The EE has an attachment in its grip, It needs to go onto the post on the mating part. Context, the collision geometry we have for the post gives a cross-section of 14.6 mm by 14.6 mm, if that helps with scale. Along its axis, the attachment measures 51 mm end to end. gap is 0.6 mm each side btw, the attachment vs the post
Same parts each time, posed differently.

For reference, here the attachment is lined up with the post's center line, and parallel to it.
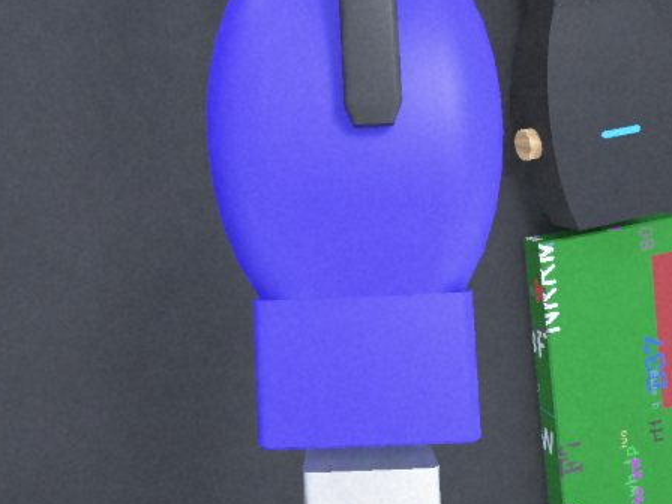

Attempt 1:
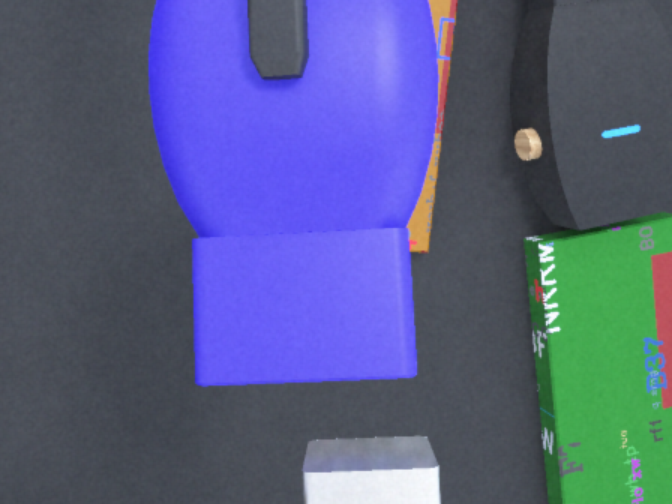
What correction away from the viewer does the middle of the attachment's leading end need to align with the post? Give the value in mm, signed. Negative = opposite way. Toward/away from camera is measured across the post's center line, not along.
1
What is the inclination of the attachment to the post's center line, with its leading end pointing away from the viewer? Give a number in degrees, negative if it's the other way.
-4
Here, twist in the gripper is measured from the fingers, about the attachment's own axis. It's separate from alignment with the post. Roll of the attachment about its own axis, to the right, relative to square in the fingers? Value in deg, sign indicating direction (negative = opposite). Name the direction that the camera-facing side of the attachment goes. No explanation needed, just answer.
7
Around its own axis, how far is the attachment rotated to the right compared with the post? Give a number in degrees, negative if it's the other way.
-2
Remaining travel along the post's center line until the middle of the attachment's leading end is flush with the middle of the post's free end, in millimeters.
10 mm

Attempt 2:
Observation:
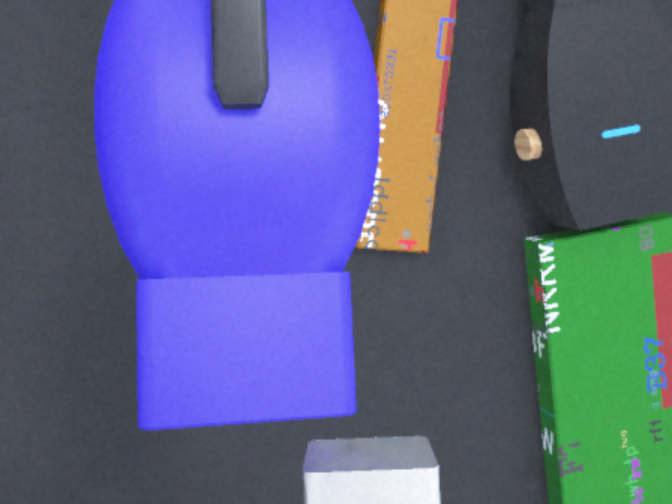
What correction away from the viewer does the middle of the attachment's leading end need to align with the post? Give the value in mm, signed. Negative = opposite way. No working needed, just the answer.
-1
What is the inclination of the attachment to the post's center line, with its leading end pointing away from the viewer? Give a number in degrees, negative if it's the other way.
-3
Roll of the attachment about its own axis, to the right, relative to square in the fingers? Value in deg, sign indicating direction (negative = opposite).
8
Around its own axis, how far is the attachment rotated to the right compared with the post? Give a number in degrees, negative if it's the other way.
13
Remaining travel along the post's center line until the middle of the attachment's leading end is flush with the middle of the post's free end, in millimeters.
5 mm

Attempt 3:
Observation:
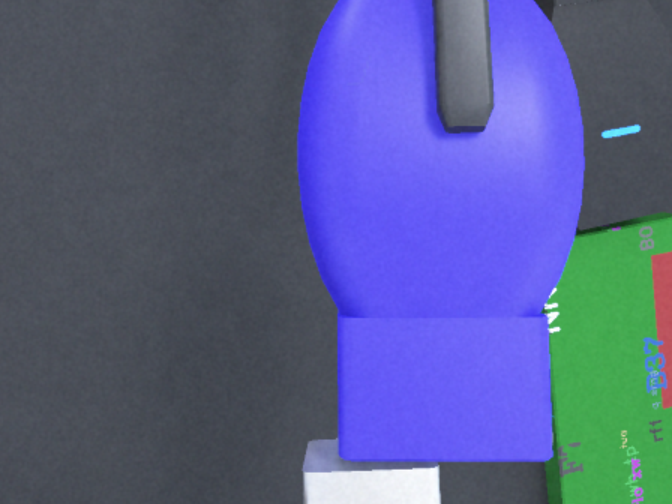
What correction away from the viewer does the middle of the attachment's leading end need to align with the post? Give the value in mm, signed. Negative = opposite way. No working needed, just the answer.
-5
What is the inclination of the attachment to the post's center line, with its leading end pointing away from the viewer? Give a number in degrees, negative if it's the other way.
0
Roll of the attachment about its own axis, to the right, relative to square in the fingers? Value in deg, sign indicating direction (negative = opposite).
0
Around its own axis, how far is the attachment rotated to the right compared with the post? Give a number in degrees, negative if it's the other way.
0
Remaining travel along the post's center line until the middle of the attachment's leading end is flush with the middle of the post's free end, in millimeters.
1 mm

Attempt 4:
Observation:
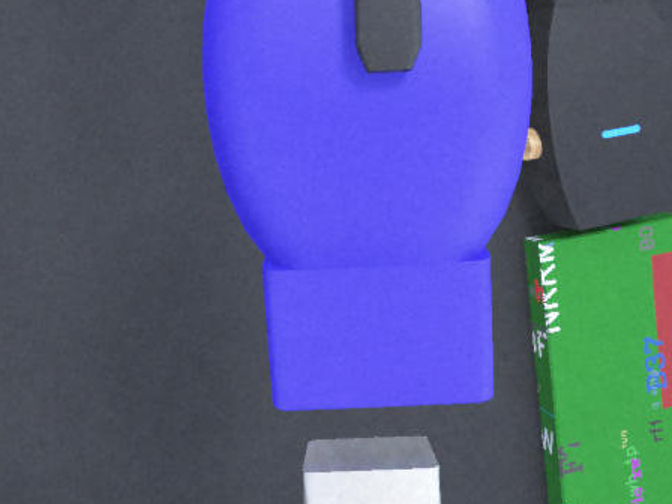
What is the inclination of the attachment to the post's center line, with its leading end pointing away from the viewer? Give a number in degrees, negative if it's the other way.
16
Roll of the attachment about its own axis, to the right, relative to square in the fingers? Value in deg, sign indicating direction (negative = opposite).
0
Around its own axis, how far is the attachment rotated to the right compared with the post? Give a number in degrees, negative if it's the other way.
-1
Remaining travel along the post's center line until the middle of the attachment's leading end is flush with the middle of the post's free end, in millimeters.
10 mm

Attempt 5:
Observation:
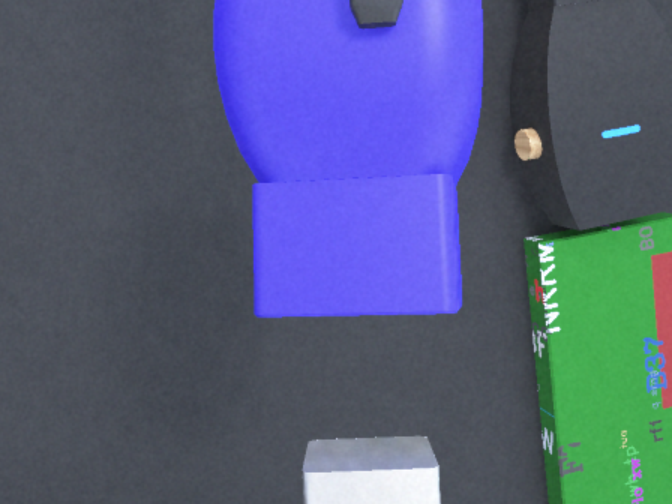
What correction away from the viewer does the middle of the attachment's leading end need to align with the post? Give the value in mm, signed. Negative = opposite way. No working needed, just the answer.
-5
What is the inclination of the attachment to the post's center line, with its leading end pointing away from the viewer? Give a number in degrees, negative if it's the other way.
-2
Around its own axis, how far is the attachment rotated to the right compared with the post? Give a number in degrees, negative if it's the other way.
-9
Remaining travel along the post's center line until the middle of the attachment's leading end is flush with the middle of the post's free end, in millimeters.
16 mm

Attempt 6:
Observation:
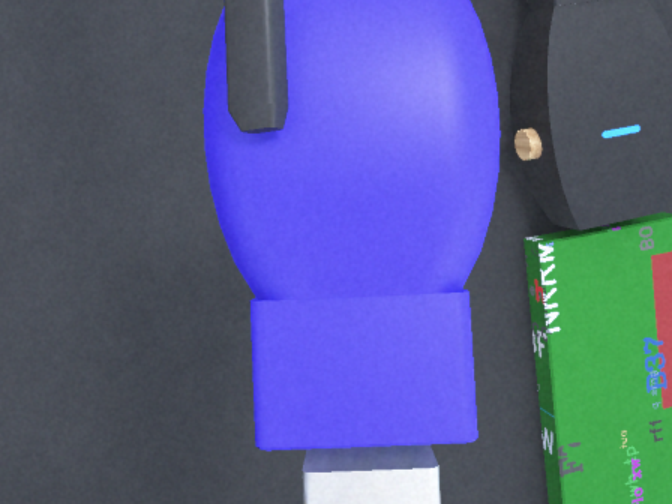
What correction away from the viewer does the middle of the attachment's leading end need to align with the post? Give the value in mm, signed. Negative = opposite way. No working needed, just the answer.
0
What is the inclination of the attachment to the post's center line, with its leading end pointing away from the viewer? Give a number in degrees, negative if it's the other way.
0
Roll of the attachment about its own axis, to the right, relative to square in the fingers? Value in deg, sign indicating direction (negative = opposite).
30
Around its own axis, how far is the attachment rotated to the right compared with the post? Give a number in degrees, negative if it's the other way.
0
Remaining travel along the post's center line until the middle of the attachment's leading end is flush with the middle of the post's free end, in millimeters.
3 mm

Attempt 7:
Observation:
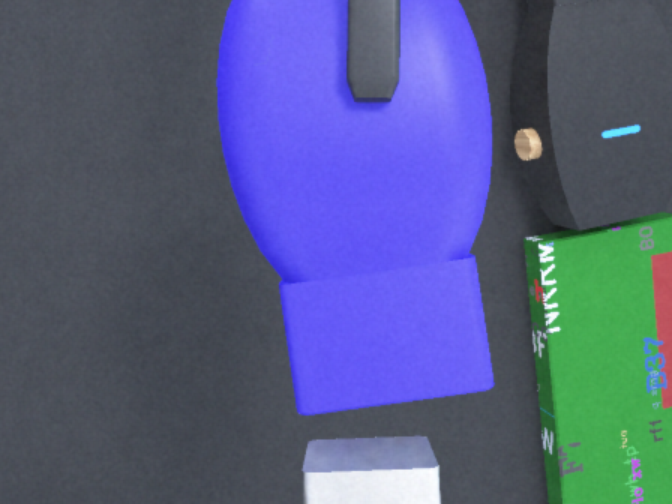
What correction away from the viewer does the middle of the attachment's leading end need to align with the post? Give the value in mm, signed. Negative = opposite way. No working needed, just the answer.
-10
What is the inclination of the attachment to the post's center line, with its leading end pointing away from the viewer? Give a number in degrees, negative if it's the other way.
4
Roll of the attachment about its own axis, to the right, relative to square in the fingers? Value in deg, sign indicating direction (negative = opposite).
-1
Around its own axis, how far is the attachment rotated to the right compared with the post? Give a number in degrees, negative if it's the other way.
0
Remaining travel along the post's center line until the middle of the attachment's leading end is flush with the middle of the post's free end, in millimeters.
7 mm
